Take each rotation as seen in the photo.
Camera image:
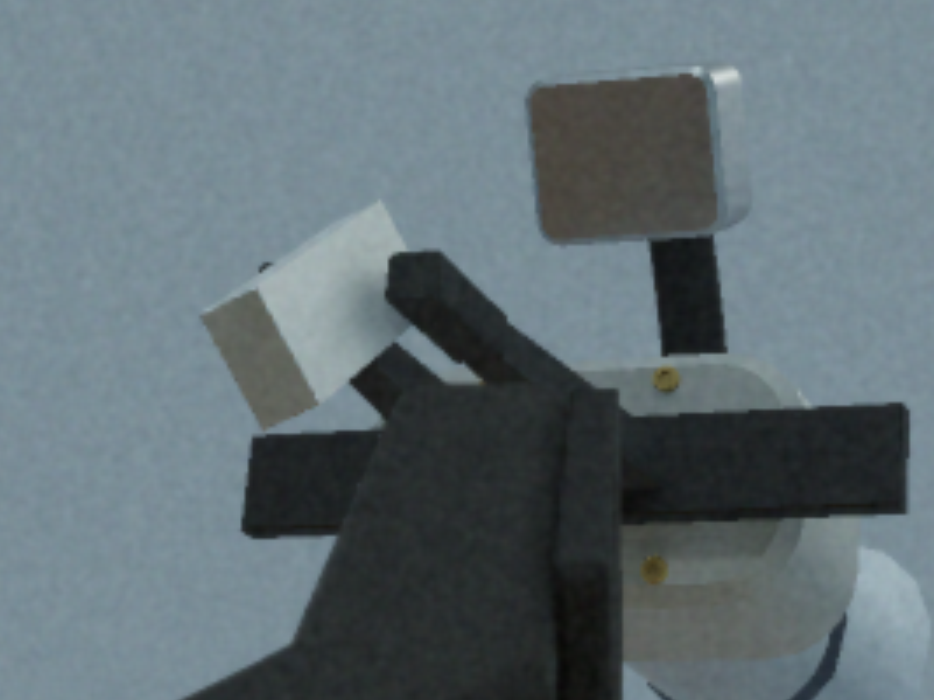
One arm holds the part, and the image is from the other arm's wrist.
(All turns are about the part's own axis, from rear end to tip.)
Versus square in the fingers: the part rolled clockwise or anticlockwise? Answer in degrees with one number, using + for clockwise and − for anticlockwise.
-20.1
